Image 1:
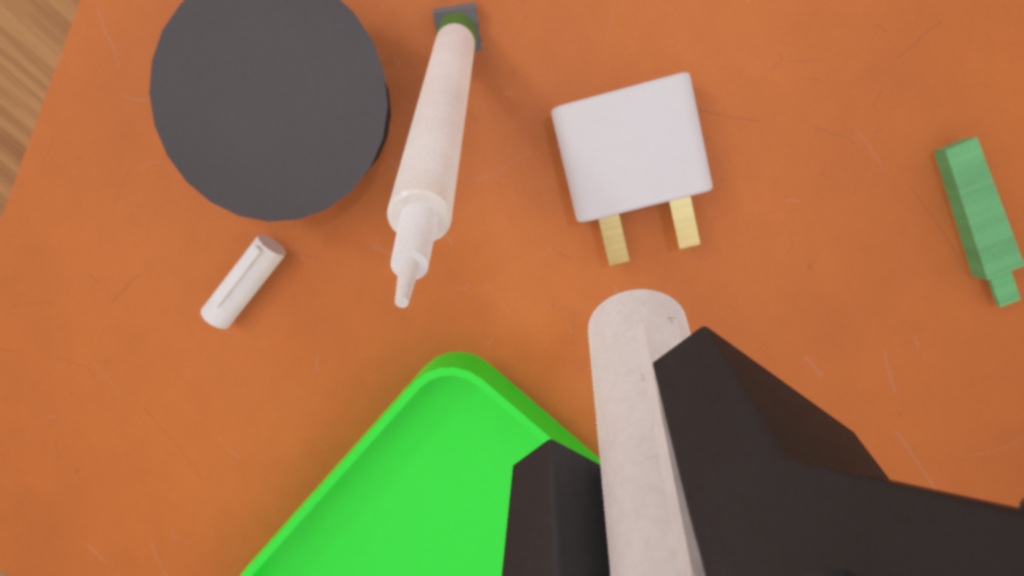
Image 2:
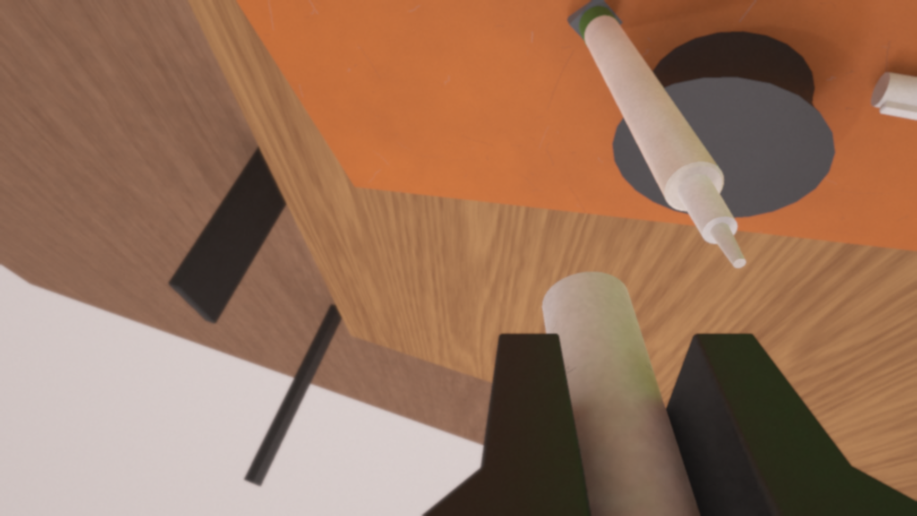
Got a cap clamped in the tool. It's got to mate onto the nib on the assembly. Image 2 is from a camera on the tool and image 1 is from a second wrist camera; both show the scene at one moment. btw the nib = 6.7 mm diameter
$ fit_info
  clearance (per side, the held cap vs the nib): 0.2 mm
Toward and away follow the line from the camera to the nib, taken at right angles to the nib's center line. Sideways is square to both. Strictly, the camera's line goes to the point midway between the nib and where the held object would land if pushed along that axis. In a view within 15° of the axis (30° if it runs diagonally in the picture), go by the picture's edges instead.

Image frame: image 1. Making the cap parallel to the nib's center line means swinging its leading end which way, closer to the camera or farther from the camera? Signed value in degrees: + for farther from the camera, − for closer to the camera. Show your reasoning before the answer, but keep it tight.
Leading end at (636, 325)
20 mm back along its center line: (665, 484)
If it were straight, that would be at (672, 487)
The difference has a component of 3.0 px closer to the camera
At about 7.34 px/mm, that's 3.0 / 7.34 = 0.4 mm
Its rear end leans asin(0.4 / 20) = 1° that way, so its leading end points farther from the camera
=> -1
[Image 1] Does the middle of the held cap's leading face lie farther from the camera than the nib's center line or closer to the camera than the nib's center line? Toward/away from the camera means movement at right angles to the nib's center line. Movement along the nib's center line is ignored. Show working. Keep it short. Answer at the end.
Image 1: leading end at (636, 325), nib at (401, 302)
Image 2: leading end at (584, 301), nib at (739, 263)
Let g be the gap along the axis, d the offset away from image 1's camera, and s the offset to the right in image 1
s ≈ 29.6 mm
In image 1 it looks -2.4 mm out along the axis: 0.66 g + 0.73 d - 0.17 s = -2.4
In image 2 it looks -17.2 mm across the axis (right is positive): 1.0 d = -17.2
Solving: g = 23.0 mm, d = -17.2 mm
=> Closer
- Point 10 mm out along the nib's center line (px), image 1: (392, 348)
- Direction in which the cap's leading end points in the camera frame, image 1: [0.03, -0.61, 0.79]
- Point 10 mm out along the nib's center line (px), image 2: (764, 304)
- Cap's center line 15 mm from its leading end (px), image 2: (609, 406)
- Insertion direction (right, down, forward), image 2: [0.00, -0.63, 0.78]
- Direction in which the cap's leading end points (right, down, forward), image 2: [0.00, -0.66, 0.75]
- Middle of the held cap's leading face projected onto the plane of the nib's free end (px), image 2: (559, 197)
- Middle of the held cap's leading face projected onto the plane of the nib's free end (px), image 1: (610, 211)
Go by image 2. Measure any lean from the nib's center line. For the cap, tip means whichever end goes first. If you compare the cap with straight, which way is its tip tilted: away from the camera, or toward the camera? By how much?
Toward the camera, 2 degrees
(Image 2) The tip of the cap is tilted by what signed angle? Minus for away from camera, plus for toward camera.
+2°
